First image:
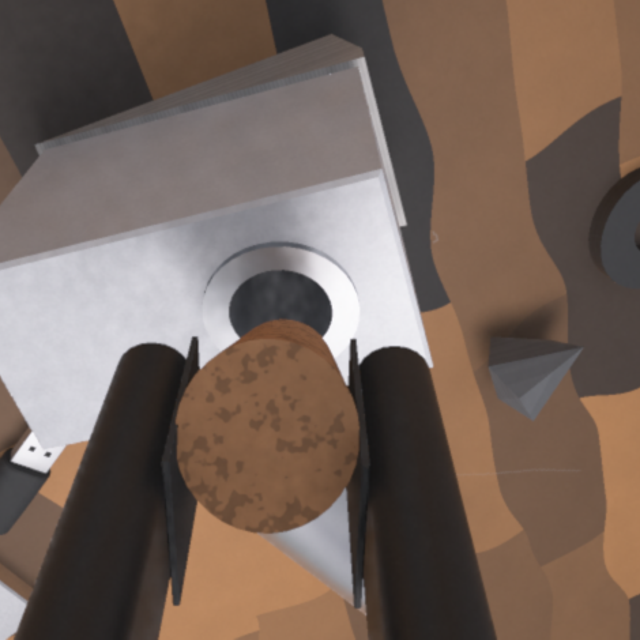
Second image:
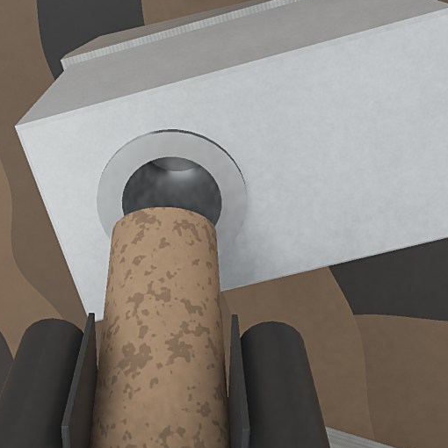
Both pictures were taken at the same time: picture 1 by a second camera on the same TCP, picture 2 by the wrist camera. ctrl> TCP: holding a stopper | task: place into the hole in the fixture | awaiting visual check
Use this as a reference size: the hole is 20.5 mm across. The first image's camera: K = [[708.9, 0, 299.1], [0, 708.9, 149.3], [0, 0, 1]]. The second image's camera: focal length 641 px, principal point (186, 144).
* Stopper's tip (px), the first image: (283, 373)

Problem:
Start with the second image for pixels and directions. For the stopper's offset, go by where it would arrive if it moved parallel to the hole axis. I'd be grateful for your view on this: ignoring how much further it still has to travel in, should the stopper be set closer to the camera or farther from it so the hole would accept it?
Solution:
farther

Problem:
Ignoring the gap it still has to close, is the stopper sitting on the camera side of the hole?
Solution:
Yes

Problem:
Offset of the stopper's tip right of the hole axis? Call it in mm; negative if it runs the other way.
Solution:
-0.9

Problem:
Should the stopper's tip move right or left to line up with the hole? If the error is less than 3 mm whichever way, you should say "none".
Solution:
none
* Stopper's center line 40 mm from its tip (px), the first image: (269, 425)
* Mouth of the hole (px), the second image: (171, 203)
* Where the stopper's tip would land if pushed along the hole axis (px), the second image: (167, 199)
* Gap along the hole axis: 15.8 mm

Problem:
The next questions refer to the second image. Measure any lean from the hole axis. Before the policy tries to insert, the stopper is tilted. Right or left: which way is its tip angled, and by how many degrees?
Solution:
Left, 3.5 degrees

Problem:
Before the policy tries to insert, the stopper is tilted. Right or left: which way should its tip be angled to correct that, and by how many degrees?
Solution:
Right, 3.5 degrees
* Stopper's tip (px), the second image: (164, 234)
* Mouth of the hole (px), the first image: (280, 313)
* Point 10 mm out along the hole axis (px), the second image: (170, 225)

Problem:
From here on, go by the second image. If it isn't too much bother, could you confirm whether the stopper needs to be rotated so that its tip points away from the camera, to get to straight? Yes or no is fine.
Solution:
Yes

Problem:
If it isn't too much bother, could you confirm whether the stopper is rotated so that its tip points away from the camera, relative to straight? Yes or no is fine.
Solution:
No
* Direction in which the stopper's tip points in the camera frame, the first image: [0.02, 0.16, 0.99]
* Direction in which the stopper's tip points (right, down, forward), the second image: [-0.01, -0.79, 0.61]
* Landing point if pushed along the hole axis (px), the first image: (285, 317)
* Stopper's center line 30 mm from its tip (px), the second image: (161, 408)

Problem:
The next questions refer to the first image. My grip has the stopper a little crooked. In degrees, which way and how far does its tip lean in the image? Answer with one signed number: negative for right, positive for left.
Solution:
-2.2°

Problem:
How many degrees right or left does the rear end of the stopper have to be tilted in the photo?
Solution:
2.2° right.
